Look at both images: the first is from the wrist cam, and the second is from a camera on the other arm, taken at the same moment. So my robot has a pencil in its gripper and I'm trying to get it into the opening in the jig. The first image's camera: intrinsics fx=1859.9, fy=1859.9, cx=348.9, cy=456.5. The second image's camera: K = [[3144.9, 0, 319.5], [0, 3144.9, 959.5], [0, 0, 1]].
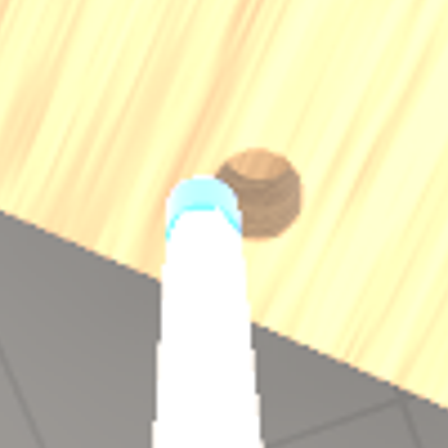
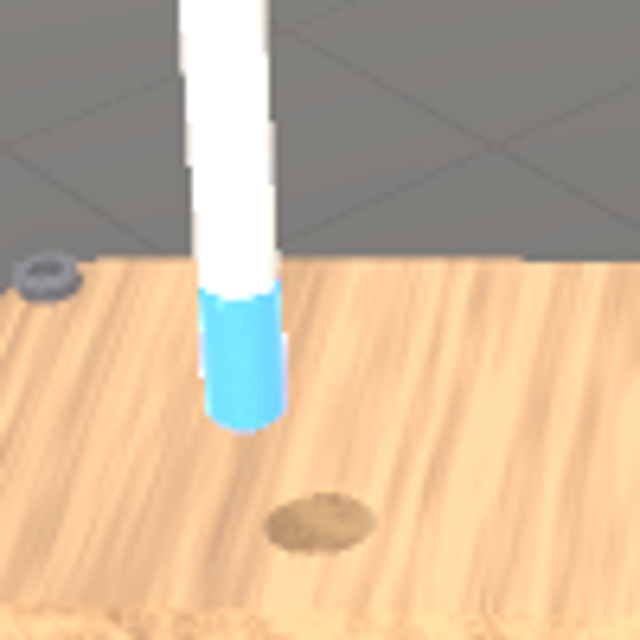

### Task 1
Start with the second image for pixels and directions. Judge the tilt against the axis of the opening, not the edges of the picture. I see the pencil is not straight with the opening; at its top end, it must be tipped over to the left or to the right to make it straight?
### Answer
It must be tipped to the left.
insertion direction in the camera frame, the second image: [0.08, 0.73, 0.68]
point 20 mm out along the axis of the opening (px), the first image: [255, 233]

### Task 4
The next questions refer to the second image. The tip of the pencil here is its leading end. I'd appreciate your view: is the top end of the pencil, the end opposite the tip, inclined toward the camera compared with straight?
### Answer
Yes

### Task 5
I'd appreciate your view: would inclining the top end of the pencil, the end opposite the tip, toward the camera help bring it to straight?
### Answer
No
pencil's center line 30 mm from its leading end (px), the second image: [228, 106]
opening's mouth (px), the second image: [319, 521]
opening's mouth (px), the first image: [257, 196]

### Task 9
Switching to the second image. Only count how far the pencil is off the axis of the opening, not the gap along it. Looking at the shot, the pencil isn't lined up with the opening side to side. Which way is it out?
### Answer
Left

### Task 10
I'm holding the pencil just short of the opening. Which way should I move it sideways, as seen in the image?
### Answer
Right.
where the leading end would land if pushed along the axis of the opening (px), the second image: [259, 529]
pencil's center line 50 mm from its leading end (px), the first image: [205, 360]
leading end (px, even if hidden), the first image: [202, 209]
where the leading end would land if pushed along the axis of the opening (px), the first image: [207, 187]
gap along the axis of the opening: 12.2 mm
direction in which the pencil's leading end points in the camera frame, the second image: [0.03, 0.71, 0.70]
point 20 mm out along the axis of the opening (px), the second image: [300, 329]
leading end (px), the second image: [246, 414]
